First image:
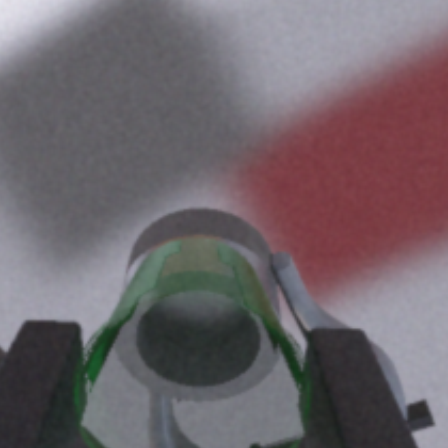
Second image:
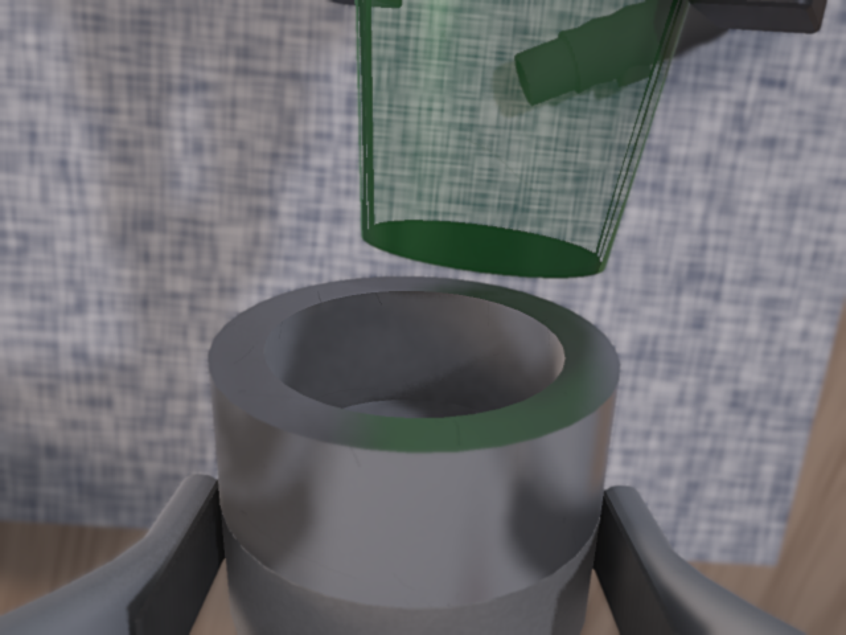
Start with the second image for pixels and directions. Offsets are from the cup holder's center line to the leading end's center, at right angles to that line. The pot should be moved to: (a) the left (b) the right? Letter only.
a
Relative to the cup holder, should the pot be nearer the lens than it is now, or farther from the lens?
Nearer
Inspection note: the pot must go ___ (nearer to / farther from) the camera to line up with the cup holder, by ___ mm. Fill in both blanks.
Nearer to, 18.7 mm
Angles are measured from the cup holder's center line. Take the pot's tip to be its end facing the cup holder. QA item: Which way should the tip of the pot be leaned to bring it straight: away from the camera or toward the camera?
The tip should be leaned 7° away from the camera.
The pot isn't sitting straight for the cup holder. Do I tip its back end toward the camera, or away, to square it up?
Toward
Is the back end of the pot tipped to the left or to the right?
right
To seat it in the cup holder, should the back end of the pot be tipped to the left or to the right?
left
